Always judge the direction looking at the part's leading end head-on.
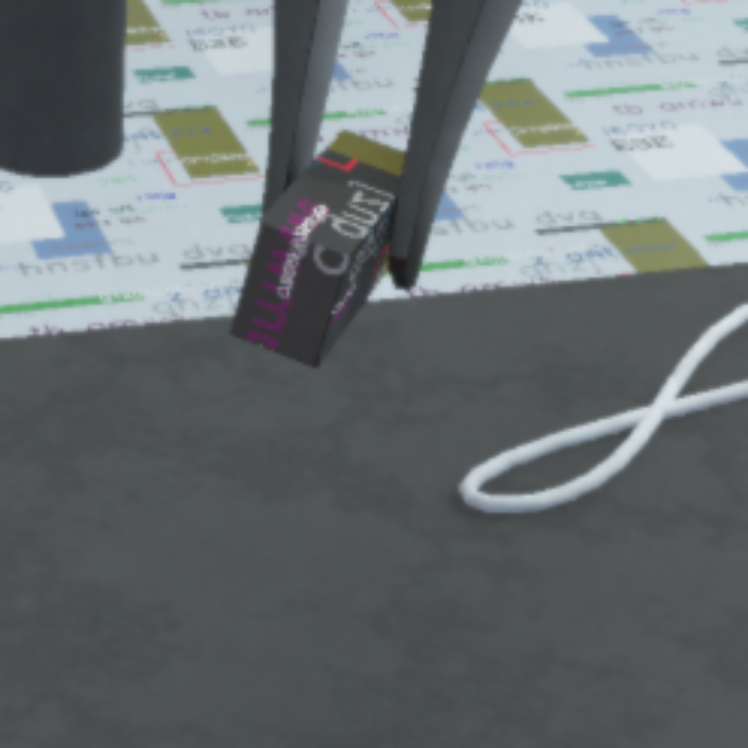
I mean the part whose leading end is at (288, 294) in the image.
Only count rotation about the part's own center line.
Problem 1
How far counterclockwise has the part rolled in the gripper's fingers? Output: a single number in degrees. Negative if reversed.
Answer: -12
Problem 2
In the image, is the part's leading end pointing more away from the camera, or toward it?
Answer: toward
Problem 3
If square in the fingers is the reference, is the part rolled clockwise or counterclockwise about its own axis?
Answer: clockwise
